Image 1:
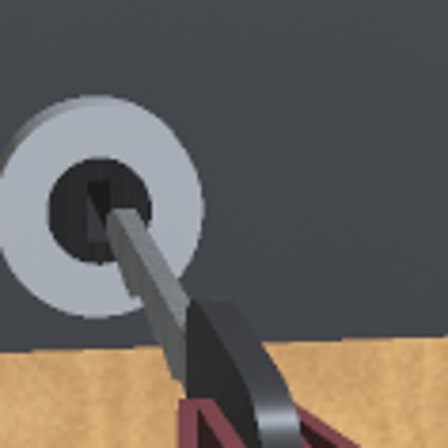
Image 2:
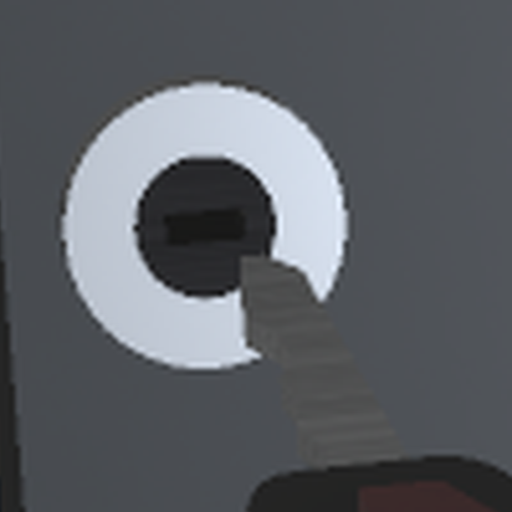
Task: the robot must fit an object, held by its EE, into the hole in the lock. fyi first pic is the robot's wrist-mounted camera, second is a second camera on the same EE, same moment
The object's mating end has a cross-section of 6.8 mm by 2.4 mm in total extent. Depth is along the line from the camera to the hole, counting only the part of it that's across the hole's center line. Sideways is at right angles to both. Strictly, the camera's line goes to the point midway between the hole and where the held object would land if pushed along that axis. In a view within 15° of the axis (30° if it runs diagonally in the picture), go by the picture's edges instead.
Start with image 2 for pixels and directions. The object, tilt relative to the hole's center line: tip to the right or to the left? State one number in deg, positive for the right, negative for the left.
0

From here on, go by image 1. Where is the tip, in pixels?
(116, 224)

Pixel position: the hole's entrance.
(99, 211)

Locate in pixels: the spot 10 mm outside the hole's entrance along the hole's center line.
(122, 256)

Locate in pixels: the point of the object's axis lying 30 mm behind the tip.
(208, 389)

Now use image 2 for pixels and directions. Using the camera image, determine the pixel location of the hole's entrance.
(205, 226)

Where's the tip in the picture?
(254, 269)

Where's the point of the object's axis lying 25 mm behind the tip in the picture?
(350, 454)

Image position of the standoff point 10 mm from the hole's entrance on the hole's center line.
(235, 286)

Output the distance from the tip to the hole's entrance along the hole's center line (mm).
8 mm

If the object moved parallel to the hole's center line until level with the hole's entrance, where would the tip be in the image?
(230, 224)

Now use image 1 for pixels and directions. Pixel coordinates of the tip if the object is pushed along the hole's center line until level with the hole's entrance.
(99, 191)
